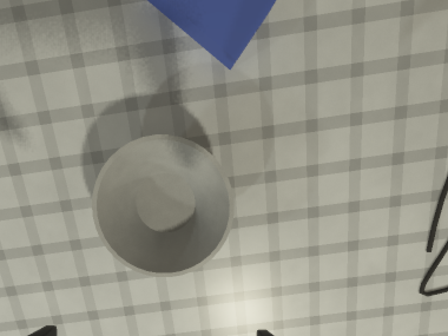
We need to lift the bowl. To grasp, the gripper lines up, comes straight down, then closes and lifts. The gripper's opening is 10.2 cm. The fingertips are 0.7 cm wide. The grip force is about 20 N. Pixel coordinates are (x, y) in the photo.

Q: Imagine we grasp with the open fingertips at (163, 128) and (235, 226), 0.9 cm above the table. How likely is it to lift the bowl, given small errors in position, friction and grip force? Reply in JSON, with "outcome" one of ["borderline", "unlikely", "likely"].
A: {"outcome": "borderline"}
